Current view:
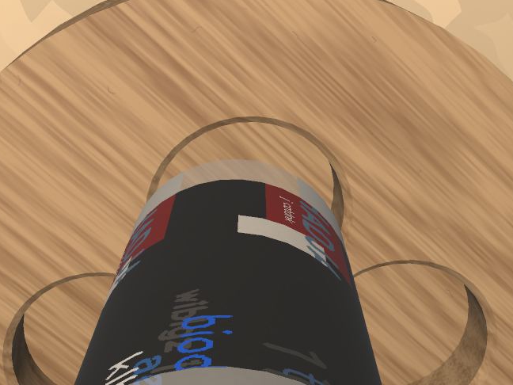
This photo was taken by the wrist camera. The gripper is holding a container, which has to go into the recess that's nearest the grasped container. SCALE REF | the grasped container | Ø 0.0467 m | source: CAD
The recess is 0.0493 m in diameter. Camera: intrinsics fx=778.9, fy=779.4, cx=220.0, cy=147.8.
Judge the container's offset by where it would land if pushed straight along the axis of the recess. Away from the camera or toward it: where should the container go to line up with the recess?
Away from it

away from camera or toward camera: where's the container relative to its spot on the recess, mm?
toward camera, 3.2 mm

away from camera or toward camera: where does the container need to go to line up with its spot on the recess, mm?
away from camera, 3.2 mm

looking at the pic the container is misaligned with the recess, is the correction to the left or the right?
to the right

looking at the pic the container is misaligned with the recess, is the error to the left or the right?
to the left

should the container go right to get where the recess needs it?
yes

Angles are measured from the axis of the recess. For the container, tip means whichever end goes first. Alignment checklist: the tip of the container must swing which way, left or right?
left

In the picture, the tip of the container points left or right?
right

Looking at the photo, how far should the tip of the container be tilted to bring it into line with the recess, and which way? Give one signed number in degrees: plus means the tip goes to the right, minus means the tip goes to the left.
-4°
